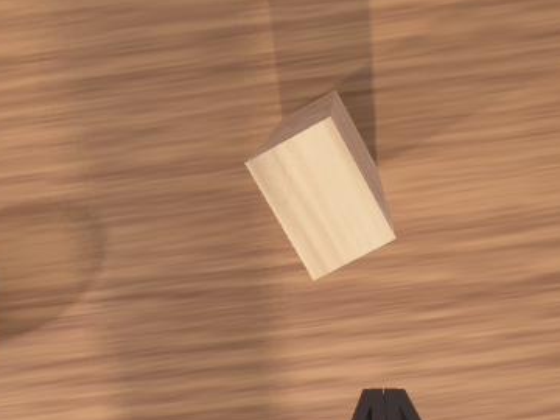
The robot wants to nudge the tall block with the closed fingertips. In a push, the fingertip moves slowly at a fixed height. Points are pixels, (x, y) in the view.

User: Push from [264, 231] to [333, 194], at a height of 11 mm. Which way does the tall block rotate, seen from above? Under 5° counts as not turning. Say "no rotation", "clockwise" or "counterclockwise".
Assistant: counterclockwise
